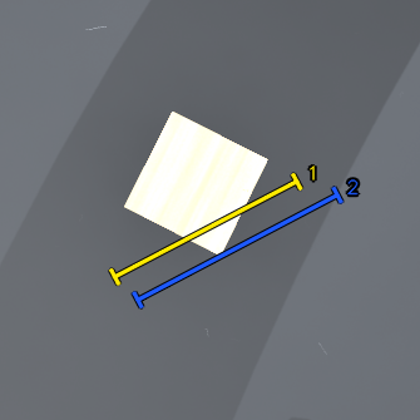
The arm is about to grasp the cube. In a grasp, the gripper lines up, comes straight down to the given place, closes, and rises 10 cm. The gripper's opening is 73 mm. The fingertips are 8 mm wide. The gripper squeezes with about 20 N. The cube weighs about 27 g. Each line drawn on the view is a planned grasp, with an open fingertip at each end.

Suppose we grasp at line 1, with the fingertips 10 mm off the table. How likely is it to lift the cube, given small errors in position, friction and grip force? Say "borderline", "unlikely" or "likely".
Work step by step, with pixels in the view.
Open fingertips: [114, 276] and [296, 181]
Way in: clear.
The fingers overlap it by 26 mm from their tips.
They meet a corner or a slope.
That's too steep for friction to hold.
Answer: unlikely
